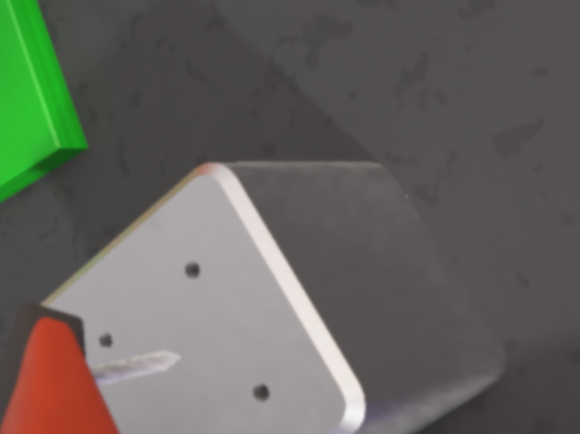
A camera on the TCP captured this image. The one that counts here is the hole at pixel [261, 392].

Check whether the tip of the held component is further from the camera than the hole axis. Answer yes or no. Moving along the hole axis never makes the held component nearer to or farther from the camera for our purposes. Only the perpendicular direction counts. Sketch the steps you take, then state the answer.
Tip at x=178, y=356, hole at x=261, y=392
Gap along the axis ≈ 20.1 mm
Pushed straight in, it lands at x=262, y=339
Its miss has a component of 14.9 px nearer to the camera
Scale that way ≈ 5.83 px/mm
Offset = 14.9 / 5.83 = 2.6 mm
Answer: no
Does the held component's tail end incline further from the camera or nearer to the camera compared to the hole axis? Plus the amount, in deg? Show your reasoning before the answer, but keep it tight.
Tip at x=178, y=356
10 mm back along its center line: x=133, y=367
If it were straight, that would be at x=130, y=366
The difference has a component of 2.7 px nearer to the camera
At about 6.24 px/mm, that's 2.7 / 6.24 = 0.4 mm
Its tail end leans asin(0.4 / 10) = 2° that way, so its tip points further from the camera
Answer: nearer, 2 degrees
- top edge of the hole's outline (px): x=258, y=383
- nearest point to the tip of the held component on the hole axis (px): x=177, y=415
